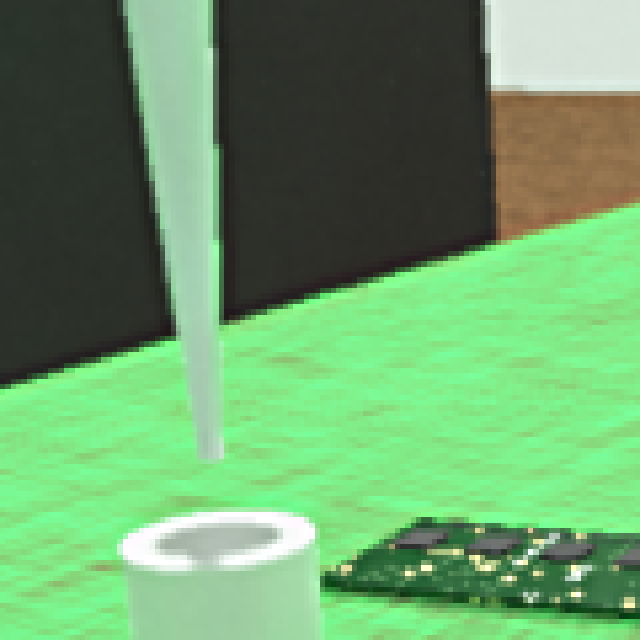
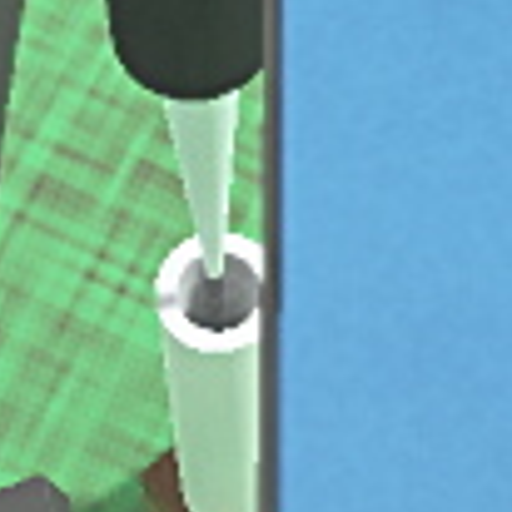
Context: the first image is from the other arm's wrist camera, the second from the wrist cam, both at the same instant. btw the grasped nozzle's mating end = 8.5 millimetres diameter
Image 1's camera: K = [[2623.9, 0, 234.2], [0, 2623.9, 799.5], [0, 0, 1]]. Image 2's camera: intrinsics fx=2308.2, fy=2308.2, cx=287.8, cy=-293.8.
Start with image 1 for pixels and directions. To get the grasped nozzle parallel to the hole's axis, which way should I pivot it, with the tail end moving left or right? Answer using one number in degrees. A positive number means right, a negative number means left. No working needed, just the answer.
0
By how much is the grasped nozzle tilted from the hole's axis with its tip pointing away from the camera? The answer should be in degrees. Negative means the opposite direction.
0
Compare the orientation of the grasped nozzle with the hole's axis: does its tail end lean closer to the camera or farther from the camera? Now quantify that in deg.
0°
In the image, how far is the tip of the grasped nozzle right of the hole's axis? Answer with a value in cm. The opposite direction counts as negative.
0.01
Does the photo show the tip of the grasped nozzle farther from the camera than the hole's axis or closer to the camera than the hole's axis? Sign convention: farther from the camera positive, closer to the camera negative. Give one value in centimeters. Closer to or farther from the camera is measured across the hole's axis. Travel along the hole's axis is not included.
-0.03
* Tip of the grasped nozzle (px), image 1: [210, 458]
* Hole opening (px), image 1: [217, 539]
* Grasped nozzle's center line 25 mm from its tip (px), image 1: [175, 88]
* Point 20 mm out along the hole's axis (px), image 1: [189, 253]
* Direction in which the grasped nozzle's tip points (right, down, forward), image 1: [0.09, 0.93, 0.37]
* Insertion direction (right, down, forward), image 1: [0.09, 0.93, 0.37]
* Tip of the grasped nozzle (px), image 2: [214, 271]
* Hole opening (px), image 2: [218, 291]
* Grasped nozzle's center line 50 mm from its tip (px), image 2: [196, 50]
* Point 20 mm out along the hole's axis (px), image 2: [212, 214]
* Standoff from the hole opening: 0.59 cm
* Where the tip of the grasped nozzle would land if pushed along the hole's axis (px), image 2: [216, 292]
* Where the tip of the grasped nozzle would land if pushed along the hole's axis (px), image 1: [218, 540]
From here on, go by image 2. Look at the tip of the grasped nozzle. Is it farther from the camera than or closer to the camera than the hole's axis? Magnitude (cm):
Closer, 0.01 cm
